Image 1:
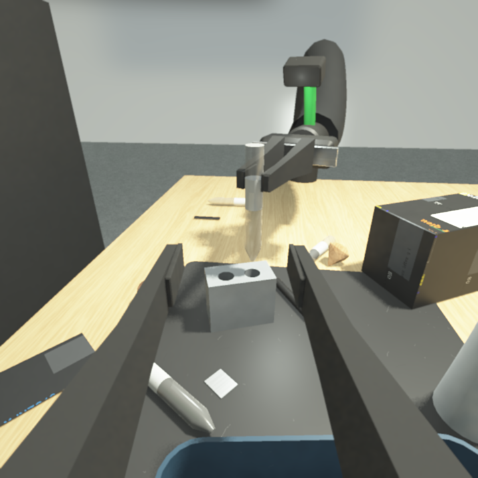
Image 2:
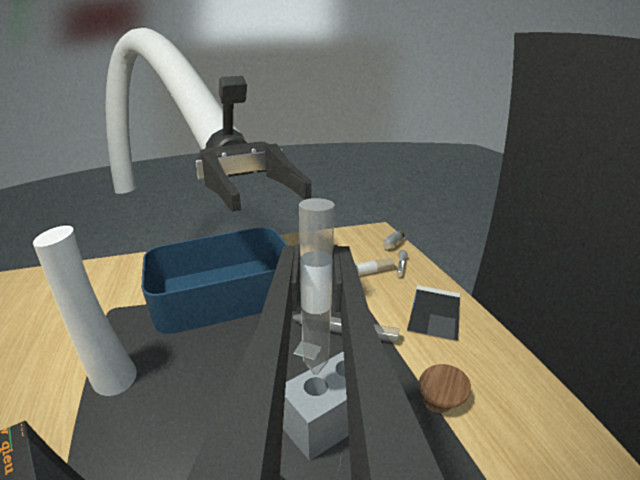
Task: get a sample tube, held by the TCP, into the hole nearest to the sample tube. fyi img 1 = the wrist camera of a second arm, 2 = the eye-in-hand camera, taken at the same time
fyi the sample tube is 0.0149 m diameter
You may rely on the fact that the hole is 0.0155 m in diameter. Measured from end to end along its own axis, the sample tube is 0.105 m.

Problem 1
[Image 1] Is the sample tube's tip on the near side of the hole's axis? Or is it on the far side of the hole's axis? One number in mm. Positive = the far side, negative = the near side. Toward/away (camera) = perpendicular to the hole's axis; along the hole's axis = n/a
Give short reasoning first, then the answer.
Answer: Image 1: tip at [252, 260], hole at [252, 272]
Image 2: tip at [315, 372], hole at [315, 386]
Let g be the gap along the axis, d the offset away from image 1's camera, and s the offset to the right in image 1
s ≈ 0.1 mm
In image 1 it looks 11.7 mm out along the axis: 0.84 g + 0.55 d = 11.7
In image 2 it looks 8.4 mm out along the axis: 0.61 g - 0.74 d - 0.29 s = 8.4
Solving: g = 13.9 mm, d = 0.1 mm
Final answer: 0.1

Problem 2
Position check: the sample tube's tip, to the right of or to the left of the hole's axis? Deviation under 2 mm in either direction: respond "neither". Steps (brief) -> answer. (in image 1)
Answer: Tip at [252, 260], hole at [252, 272]
Gap along the axis ≈ 13.9 mm
Pushed straight in, it lands at [252, 272]
Its miss has a component of 0.1 px right
Scale that way ≈ 1.05 px/mm
Offset = 0.1 / 1.05 = 0.1 mm
Final answer: neither
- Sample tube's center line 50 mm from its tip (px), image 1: [253, 210]
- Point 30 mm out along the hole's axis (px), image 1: [252, 245]
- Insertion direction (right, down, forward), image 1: [0.00, 0.89, 0.45]
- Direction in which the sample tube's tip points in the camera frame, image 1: [0.00, 0.89, 0.45]
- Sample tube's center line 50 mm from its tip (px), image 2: [316, 308]
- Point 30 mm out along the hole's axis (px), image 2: [315, 354]
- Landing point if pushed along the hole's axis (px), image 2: [315, 386]
